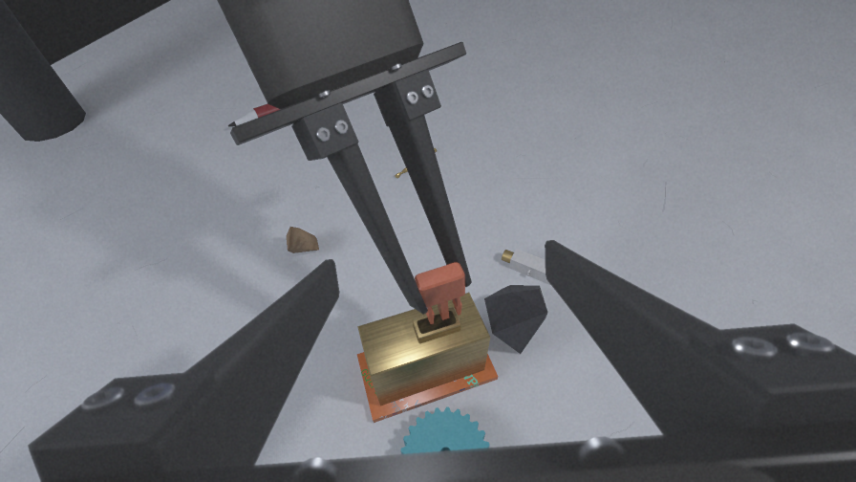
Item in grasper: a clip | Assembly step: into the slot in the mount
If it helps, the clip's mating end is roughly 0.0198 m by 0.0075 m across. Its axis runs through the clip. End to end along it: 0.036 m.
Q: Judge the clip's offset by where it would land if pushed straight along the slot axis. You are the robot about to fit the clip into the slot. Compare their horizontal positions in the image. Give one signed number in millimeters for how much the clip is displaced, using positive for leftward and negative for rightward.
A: -4.0 mm
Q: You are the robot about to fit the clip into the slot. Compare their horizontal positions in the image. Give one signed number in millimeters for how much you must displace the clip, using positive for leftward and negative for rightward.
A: +4.0 mm
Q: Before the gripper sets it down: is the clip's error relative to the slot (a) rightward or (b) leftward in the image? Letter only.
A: a
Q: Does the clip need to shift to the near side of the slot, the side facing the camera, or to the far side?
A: near
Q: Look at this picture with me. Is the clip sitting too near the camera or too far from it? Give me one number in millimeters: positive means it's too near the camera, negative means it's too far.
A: -4.0 mm
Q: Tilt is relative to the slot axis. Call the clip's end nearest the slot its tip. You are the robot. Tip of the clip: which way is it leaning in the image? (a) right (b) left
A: a
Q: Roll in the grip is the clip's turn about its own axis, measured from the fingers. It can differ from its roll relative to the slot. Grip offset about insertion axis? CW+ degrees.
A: +17°
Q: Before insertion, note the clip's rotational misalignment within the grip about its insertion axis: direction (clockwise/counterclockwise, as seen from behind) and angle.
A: Clockwise, 17°
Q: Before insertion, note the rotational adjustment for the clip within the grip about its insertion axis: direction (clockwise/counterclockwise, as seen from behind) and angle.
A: Counterclockwise, 17°
